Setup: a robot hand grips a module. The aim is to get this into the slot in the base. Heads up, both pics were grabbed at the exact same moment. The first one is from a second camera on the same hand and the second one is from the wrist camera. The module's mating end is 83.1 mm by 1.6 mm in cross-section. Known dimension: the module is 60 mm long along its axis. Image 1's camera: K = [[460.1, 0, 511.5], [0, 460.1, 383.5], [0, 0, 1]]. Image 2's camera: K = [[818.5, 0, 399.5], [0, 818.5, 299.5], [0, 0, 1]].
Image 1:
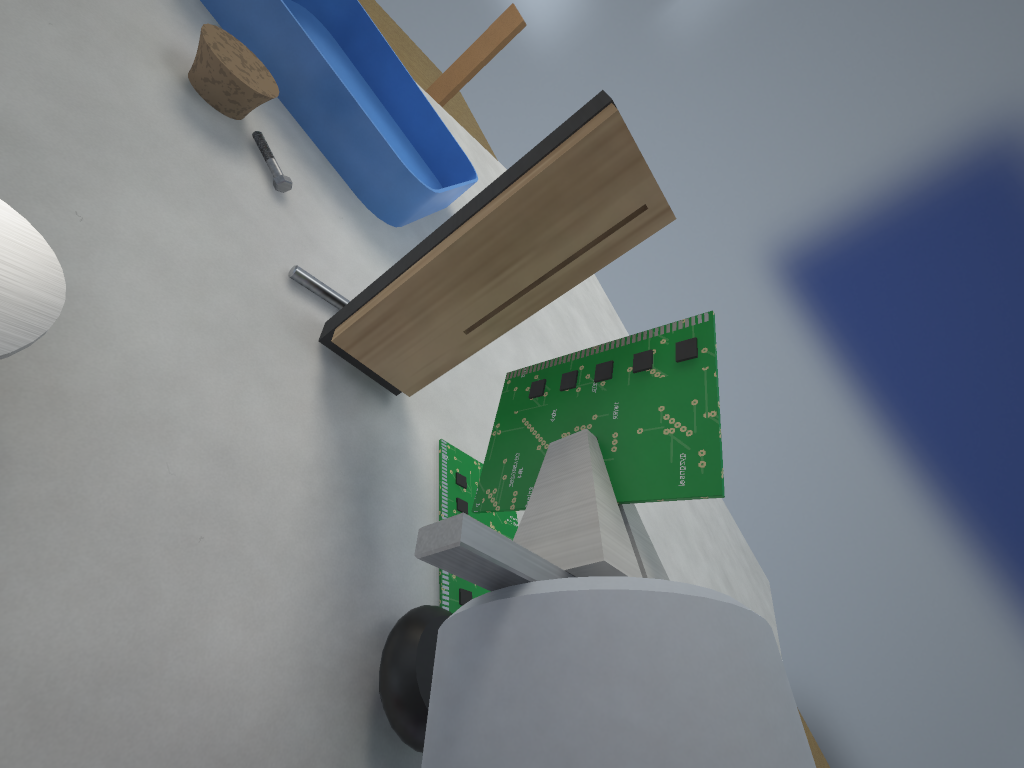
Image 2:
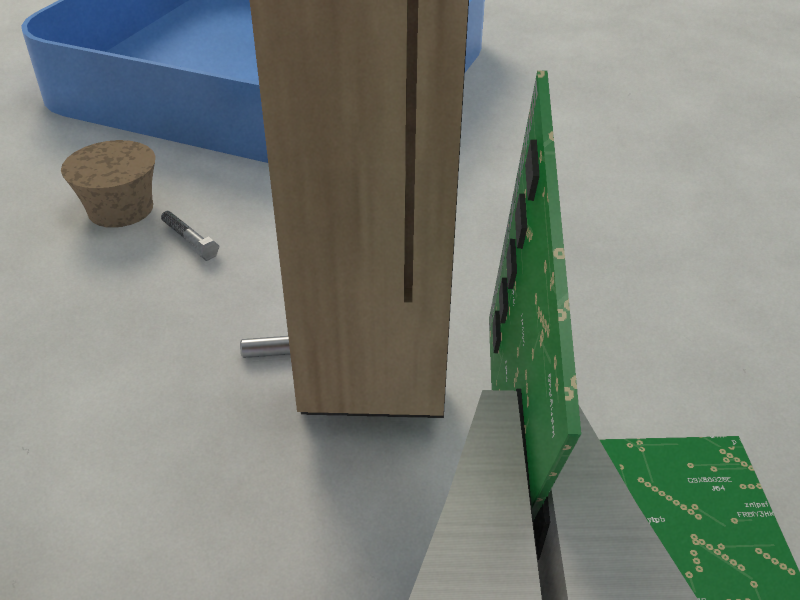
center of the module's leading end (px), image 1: (595,347)
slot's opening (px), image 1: (547,275)
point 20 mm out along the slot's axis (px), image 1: (554,305)
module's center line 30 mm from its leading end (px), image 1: (586,417)
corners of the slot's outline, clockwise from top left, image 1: (465,329), (641,206), (644,211), (468,333)
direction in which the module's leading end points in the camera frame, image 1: [0.20, -0.82, 0.54]
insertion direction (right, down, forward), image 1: [-0.07, -0.69, 0.72]
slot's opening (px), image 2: (410,163)
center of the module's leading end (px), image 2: (511,221)
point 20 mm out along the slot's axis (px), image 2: (408,213)
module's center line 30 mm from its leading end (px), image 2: (519,356)
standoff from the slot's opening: 26 mm
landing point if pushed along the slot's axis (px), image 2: (502,154)
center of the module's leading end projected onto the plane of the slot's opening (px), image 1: (582,306)

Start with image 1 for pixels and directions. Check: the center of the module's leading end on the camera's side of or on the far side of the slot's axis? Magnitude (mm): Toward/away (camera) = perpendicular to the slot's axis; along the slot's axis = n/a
far side, 19 mm

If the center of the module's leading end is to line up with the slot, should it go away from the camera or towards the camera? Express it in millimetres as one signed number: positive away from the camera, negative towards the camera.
-19

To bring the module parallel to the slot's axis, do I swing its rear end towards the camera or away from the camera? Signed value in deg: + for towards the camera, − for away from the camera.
7

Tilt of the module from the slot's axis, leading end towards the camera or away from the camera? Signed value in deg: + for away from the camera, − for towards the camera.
-7

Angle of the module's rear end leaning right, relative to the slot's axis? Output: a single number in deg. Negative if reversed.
-19

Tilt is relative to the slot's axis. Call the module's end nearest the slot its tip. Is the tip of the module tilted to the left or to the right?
The tip is tilted to the right.
